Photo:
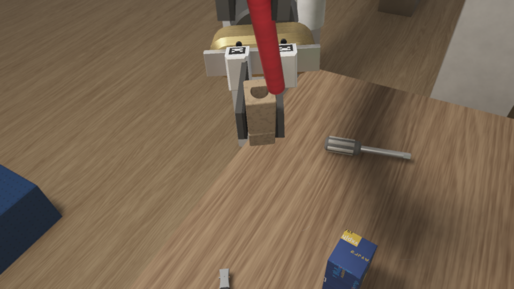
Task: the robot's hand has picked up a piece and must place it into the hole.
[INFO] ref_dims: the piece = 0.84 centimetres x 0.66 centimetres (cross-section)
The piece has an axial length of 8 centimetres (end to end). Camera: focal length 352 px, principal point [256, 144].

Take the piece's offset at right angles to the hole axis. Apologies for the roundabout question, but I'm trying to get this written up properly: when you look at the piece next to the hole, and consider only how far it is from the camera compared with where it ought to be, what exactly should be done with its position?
Move it farther from the camera

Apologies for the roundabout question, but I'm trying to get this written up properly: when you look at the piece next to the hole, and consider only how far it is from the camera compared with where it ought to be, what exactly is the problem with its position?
It's too close to the camera

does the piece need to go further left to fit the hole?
yes

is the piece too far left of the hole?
no

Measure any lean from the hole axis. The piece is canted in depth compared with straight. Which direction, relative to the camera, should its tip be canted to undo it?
Toward the camera

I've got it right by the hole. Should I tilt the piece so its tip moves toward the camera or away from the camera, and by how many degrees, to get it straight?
Tip toward the camera, 3°

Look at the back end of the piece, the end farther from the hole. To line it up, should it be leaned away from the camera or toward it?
Away

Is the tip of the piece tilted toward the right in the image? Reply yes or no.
yes
